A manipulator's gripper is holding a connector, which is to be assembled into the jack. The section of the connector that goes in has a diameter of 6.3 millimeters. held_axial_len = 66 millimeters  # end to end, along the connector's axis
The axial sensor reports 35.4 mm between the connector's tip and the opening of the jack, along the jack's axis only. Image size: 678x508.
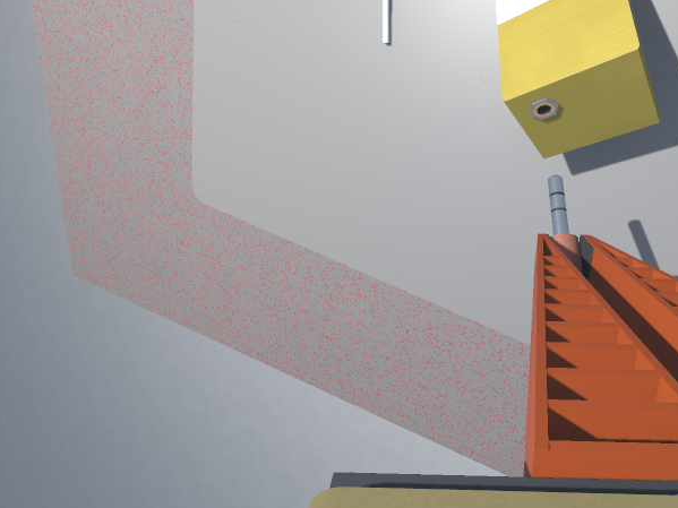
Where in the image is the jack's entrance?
(544, 110)
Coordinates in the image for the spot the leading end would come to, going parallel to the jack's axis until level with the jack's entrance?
(547, 114)
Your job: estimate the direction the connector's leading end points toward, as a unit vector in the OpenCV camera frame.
[0.02, -0.91, 0.42]
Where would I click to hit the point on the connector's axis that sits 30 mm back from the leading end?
(561, 240)
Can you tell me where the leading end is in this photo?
(554, 177)
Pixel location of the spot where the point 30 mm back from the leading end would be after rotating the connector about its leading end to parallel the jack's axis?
(562, 238)
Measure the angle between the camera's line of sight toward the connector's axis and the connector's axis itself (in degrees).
59.6°
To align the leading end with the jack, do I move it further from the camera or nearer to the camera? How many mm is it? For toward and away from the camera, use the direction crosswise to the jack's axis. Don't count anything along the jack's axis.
nearer, 3.8 mm
